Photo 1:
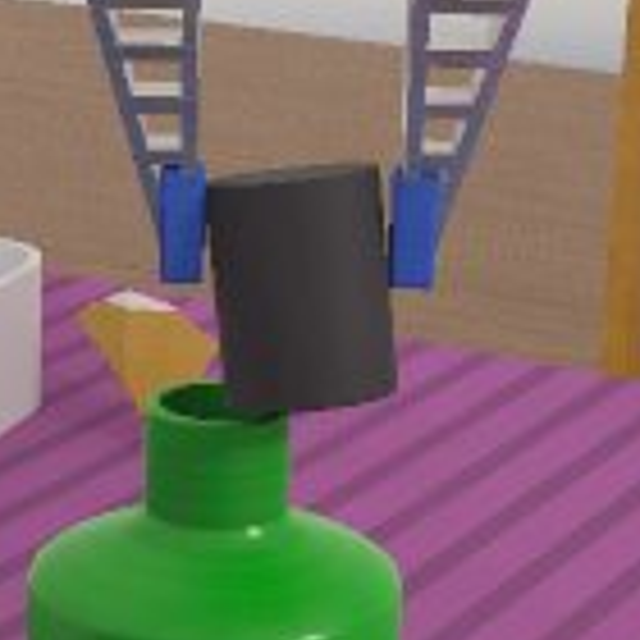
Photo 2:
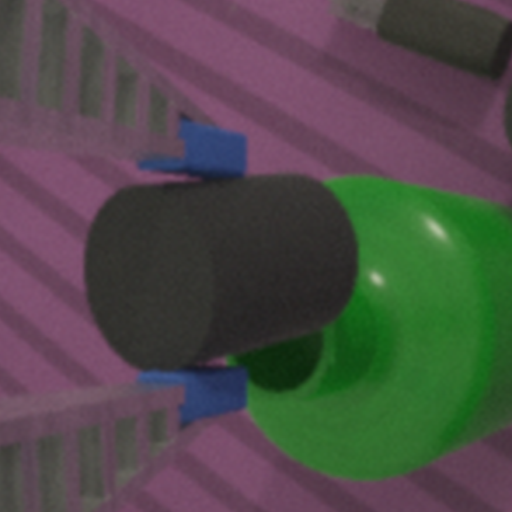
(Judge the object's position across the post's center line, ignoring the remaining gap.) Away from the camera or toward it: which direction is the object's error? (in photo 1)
Toward the camera.
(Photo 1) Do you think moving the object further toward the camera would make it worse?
Yes
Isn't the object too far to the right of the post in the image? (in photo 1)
Yes
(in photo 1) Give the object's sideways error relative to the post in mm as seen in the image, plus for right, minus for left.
+13 mm
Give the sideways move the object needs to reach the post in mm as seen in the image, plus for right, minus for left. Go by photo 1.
-13 mm
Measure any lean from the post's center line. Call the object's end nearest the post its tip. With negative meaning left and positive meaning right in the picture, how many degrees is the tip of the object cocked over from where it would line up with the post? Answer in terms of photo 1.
7°
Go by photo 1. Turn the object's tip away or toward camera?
away
